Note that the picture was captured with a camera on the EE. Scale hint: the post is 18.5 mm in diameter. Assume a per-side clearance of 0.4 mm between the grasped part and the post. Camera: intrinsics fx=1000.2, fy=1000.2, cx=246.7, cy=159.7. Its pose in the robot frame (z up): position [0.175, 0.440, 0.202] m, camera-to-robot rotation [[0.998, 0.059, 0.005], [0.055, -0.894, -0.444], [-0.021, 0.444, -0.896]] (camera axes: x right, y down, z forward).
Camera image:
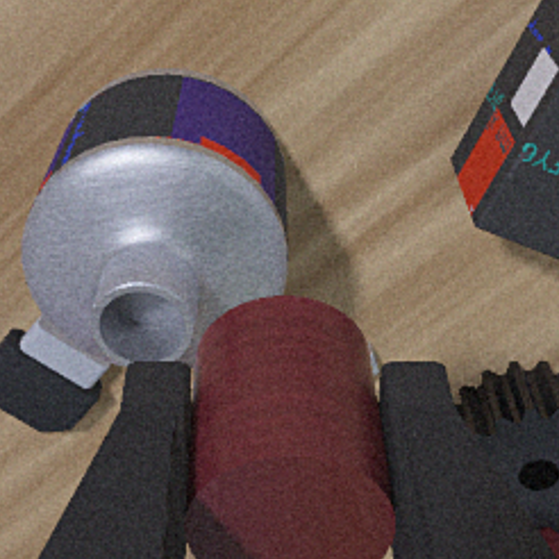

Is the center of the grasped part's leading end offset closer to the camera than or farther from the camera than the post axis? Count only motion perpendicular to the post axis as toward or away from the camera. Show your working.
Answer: Leading end at (282,362), post at (142,327)
Gap along the axis ≈ 37.5 mm
Pushed straight on, it lands at (280,220)
Its miss has a component of 120.9 px closer to the camera
Scale that way ≈ 4.97 px/mm
Offset = 120.9 / 4.97 = 24.3 mm
Answer: closer

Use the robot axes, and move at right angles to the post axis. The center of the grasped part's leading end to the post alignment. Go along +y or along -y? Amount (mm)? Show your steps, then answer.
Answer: Move right ≈ -21.4 mm, along [1.00, -0.05, 0.00]
Move farther from the camera ≈ 24.3 mm, along [-0.05, -1.00, 0.00]
y: -21.4 × -0.05 + 24.3 × -1.0 = -23.2 mm
Answer: -y, 23.2 mm

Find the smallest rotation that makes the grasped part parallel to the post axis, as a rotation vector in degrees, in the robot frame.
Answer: [-5, -1, 0]

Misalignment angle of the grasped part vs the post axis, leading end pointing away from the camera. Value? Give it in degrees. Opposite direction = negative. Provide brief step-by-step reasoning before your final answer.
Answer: If it were straight, the grasped part would be seen about 38° from end-on
It's seen about 43° from end-on
Its tail end leans 43 - 38 = 5° farther from the camera, so its leading end points closer to the camera
Answer: -5

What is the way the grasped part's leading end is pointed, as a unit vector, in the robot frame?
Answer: [-0.03, 0.08, -1.00]
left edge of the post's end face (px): (89,322)
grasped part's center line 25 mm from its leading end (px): (289,520)
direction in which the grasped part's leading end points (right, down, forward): [0.00, -0.52, 0.85]
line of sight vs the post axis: 37°
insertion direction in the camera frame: [0.02, -0.44, 0.90]
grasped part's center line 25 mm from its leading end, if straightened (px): (285,506)
